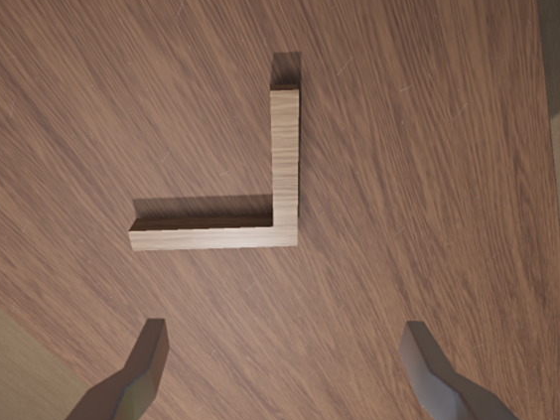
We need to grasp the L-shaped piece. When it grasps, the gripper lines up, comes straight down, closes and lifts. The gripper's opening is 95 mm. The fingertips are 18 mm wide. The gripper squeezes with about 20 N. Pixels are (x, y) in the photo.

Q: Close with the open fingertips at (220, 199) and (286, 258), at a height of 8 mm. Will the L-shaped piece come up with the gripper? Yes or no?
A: Yes
